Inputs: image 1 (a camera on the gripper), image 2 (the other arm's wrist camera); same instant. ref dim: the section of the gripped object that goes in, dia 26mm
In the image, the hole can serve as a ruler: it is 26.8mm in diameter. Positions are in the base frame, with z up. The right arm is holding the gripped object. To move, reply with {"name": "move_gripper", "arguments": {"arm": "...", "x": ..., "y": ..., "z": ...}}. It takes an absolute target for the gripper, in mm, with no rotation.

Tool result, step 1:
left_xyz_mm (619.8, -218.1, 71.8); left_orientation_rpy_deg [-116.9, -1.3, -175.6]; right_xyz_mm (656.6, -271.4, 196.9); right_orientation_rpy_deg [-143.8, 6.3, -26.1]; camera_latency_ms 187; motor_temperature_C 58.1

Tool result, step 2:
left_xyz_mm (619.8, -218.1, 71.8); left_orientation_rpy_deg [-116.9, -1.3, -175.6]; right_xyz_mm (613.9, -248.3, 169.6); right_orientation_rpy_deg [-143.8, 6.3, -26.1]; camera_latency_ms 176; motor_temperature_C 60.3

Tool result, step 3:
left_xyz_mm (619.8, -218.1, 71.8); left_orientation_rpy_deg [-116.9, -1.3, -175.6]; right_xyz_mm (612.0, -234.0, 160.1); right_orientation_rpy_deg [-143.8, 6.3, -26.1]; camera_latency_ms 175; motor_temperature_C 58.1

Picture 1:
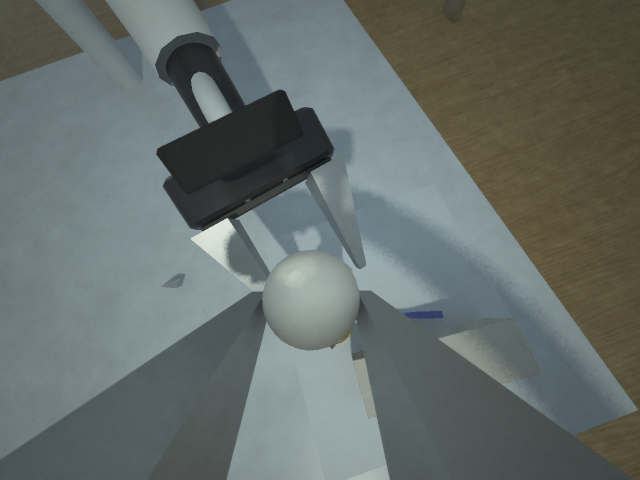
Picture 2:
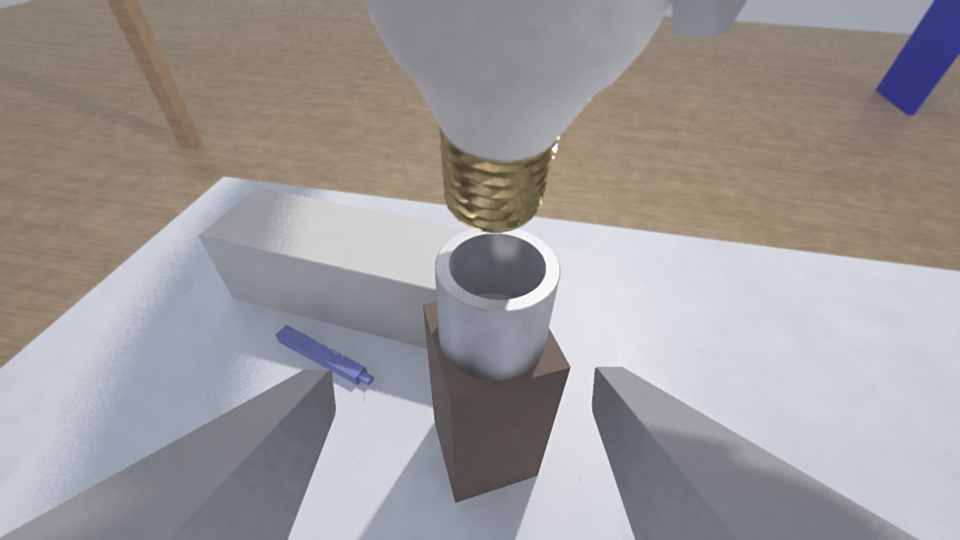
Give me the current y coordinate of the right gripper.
-234.0 mm
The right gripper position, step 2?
(613.9, -248.3, 169.6)
